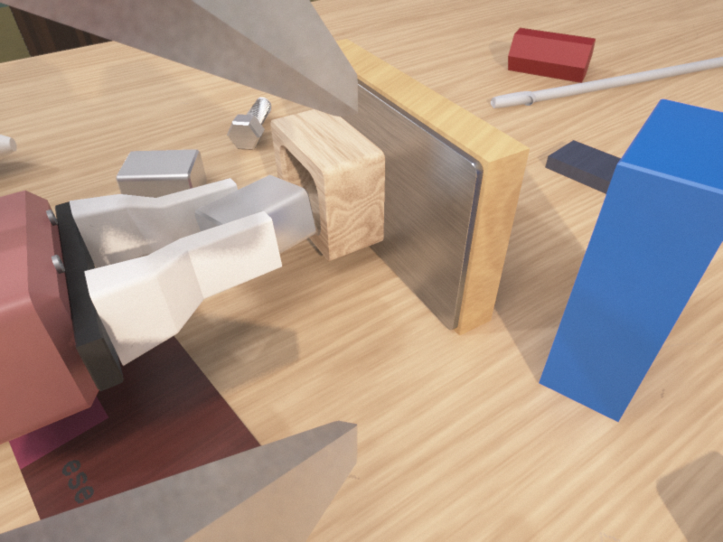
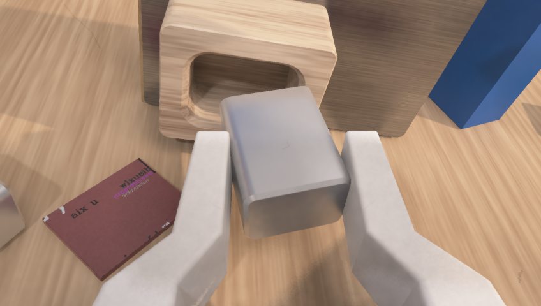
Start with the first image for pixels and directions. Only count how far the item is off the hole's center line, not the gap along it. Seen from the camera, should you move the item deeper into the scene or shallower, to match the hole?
Deeper

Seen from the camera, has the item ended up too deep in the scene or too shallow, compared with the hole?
Too shallow

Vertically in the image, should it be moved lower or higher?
Higher

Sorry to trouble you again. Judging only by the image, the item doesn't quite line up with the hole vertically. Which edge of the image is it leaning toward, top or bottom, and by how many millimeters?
Bottom, 3.8 mm

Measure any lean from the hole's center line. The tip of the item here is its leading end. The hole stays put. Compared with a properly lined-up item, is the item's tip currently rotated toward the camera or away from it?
The tip is rotated 11° away from the camera.

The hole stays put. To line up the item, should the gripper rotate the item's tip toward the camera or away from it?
Rotate the tip 11° toward the camera.

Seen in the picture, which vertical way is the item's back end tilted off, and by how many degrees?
Down, 8°

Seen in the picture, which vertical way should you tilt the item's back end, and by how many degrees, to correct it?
Up, 8°

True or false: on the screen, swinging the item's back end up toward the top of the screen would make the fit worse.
False

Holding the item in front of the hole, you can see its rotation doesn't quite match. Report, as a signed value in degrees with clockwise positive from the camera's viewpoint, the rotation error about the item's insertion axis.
-10 degrees

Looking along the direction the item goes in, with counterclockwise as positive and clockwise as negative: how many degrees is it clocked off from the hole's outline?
10°
